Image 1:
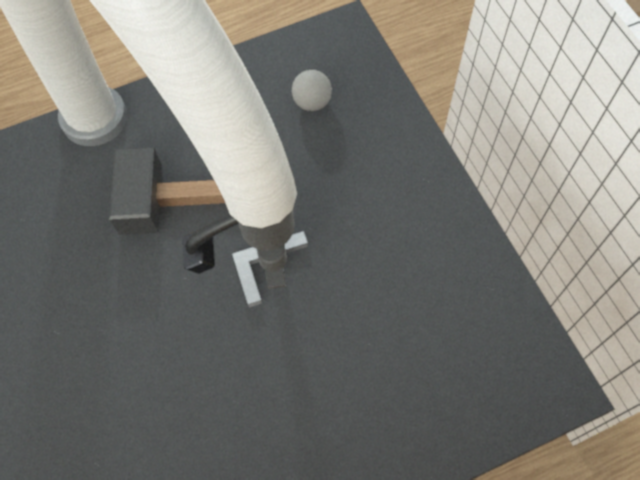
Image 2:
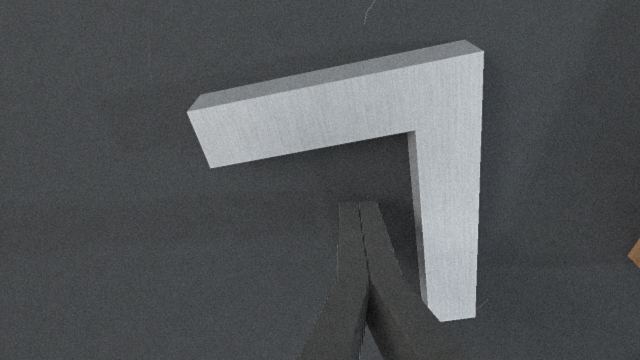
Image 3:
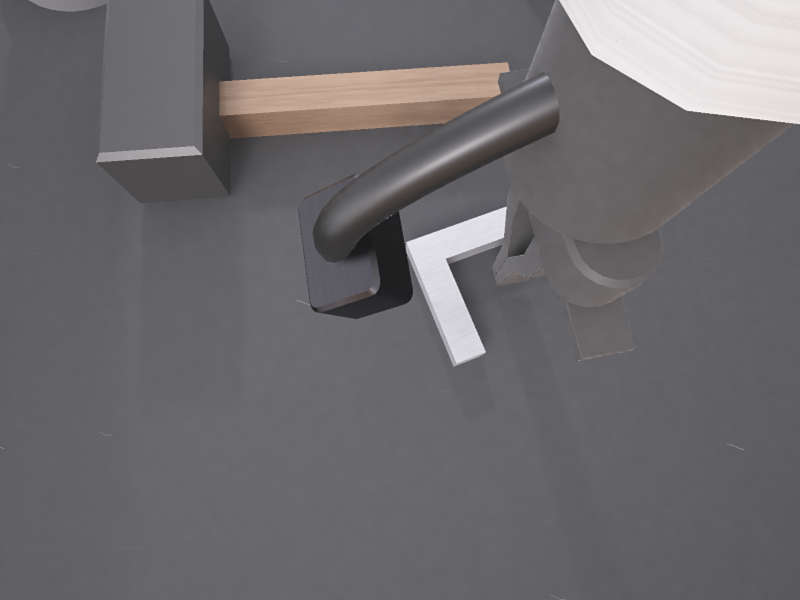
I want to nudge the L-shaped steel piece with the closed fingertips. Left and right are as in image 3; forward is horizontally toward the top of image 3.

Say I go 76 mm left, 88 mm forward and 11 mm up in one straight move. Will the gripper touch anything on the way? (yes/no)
yes
